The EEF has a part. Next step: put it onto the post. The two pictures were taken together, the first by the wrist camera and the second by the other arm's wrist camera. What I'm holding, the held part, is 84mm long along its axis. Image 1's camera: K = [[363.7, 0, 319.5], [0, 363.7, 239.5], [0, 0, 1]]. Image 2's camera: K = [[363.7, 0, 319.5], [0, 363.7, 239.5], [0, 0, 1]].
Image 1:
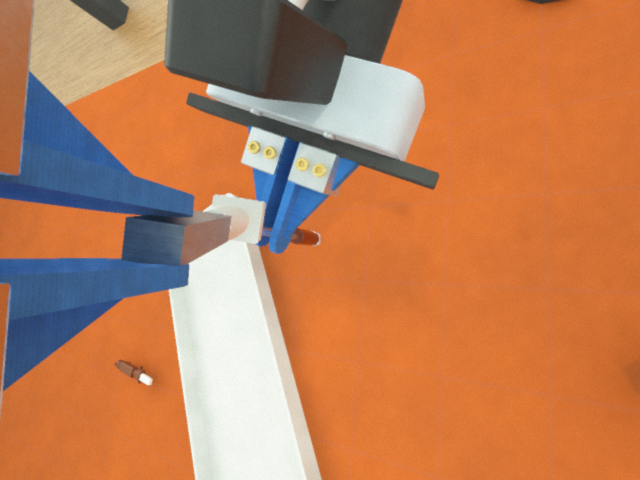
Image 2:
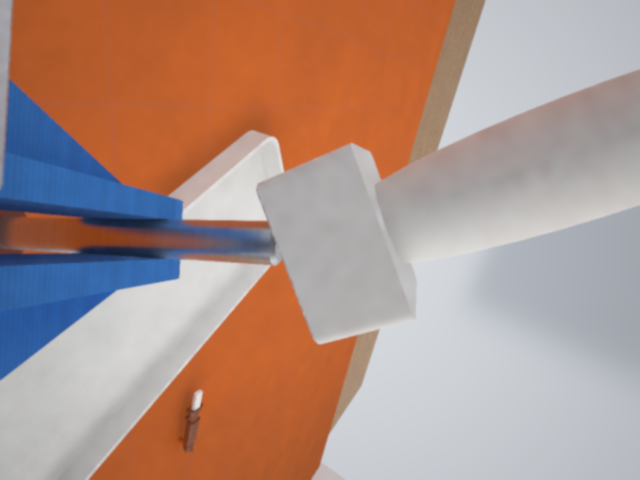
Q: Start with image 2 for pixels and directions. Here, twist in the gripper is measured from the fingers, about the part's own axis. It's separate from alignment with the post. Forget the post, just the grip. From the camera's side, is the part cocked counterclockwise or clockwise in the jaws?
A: clockwise

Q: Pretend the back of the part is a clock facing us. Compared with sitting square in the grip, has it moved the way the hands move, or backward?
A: It has moved the way the hands move, 5°.

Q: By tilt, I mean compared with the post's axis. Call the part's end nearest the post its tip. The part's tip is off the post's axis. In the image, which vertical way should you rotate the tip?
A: Up

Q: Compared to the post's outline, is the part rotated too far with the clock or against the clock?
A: against

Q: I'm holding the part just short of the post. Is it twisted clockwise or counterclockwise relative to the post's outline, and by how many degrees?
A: Counterclockwise, 14 degrees.

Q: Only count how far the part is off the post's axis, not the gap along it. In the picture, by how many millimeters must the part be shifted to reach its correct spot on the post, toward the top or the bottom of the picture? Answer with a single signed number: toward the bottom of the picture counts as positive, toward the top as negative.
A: -1.0 mm

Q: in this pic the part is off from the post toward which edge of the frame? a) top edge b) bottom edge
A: b

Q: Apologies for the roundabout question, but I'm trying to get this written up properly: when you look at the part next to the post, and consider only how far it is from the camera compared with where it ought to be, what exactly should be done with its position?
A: Move it farther from the camera
